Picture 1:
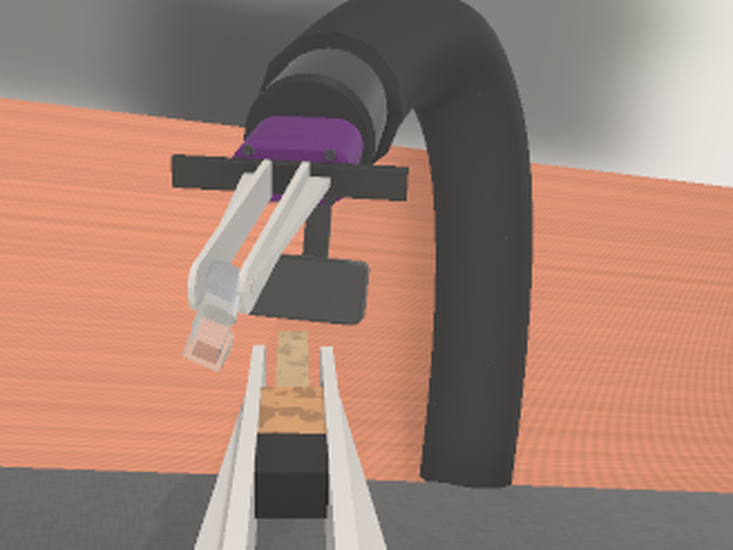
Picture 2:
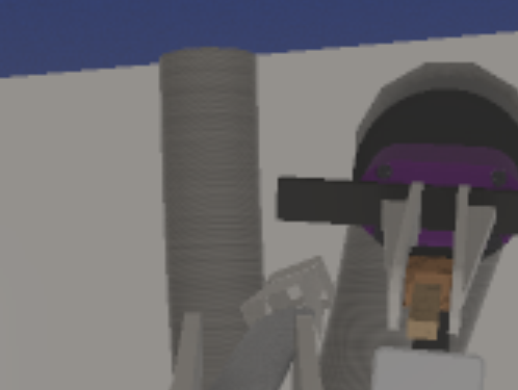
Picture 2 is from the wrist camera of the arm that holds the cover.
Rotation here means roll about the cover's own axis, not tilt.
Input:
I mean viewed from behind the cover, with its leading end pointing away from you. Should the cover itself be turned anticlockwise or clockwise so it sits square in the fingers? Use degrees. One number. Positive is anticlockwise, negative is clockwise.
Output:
-24.2
